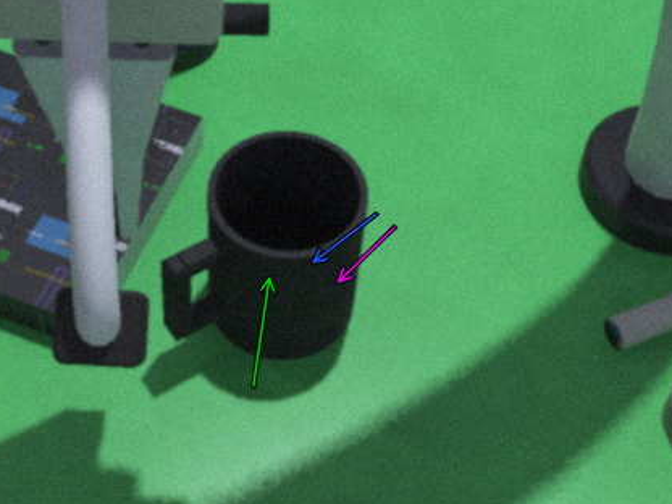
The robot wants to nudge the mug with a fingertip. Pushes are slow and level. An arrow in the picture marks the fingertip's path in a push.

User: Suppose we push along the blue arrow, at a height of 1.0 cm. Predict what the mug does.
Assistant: It slides along with almost no turn.
